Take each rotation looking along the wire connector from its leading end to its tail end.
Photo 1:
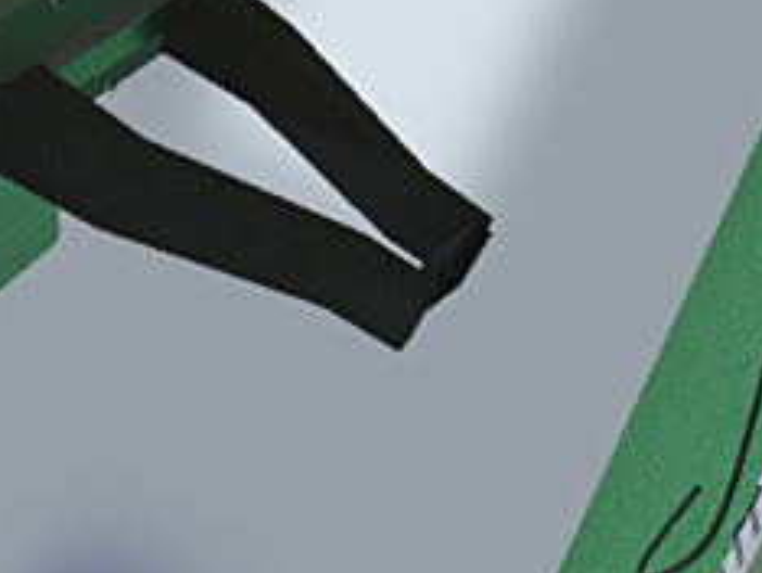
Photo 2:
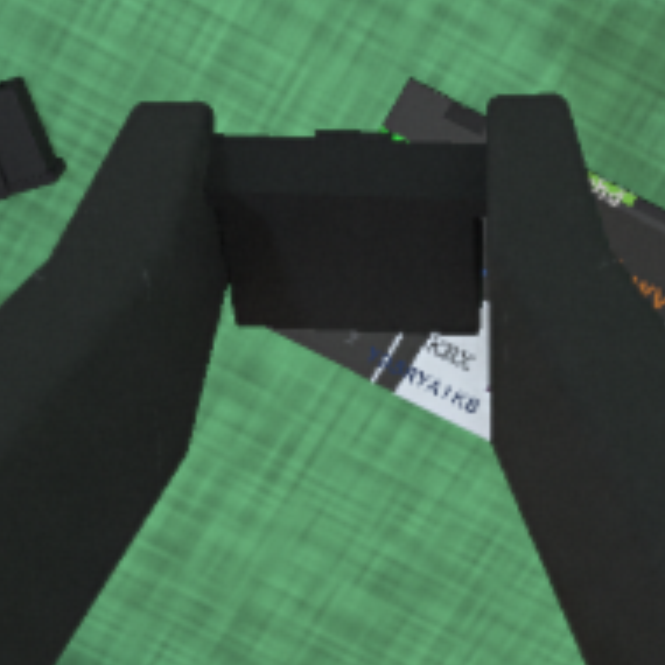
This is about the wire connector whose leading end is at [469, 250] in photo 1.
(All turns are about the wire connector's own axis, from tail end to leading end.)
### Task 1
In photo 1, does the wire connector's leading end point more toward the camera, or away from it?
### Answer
Toward
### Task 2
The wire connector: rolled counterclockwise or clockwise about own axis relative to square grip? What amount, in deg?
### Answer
Counterclockwise, 4°
